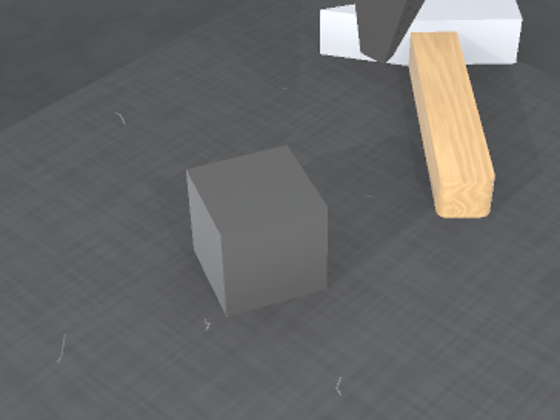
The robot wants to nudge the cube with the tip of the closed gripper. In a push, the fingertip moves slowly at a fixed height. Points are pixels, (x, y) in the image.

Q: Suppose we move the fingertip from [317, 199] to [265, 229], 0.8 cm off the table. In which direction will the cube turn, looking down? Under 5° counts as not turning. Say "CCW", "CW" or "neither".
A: CCW
